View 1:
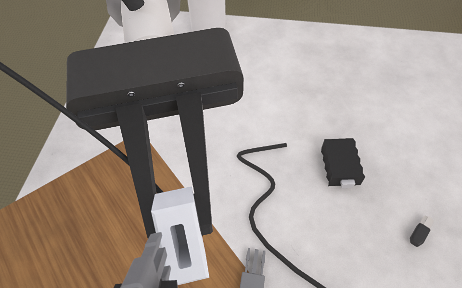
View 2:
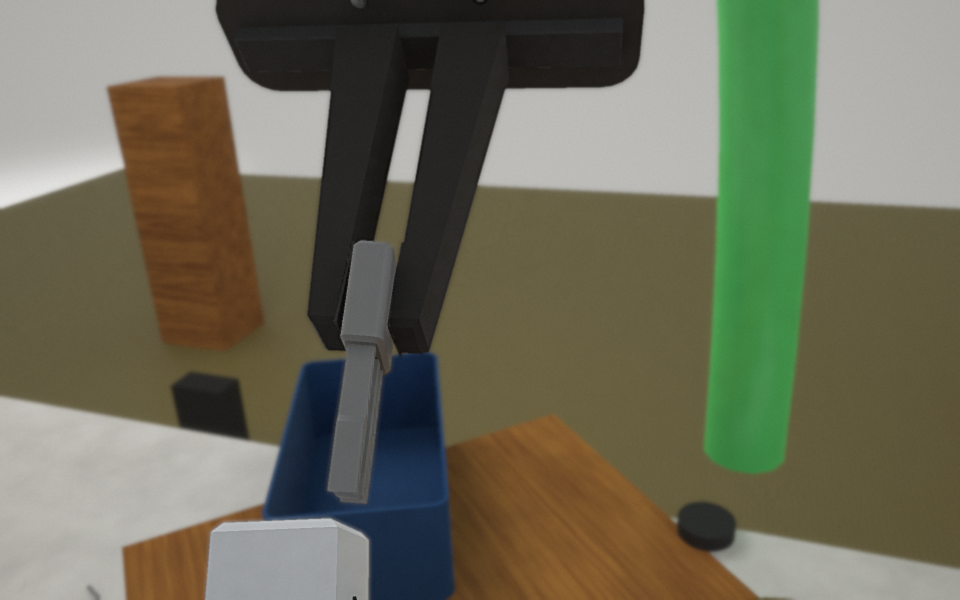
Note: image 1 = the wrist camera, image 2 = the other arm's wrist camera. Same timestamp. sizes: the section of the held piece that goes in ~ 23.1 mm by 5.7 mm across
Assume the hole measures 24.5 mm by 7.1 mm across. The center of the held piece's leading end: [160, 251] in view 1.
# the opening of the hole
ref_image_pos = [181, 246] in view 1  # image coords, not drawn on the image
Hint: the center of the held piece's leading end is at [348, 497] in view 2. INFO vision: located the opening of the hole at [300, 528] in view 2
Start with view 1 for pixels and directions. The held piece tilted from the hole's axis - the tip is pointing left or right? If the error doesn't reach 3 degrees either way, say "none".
Right
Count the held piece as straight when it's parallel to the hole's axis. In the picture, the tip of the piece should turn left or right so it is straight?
left
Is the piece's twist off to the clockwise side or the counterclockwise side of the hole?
counterclockwise
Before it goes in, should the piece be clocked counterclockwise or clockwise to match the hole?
clockwise
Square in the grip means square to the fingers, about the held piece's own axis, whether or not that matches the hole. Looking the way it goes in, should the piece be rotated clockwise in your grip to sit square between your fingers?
Yes
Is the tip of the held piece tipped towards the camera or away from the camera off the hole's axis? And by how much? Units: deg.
Towards, 2 degrees
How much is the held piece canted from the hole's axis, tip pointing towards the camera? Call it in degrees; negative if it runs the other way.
2
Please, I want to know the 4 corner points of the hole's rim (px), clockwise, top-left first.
[169, 226], [183, 223], [192, 266], [179, 269]
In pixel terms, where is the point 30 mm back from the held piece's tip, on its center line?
[149, 285]
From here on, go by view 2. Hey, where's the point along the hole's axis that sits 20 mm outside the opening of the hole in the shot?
[304, 429]
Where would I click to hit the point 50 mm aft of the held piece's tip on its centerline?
[378, 271]
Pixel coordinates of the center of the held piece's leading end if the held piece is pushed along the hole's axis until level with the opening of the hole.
[347, 525]
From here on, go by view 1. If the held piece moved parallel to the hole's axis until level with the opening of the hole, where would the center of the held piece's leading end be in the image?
[161, 247]
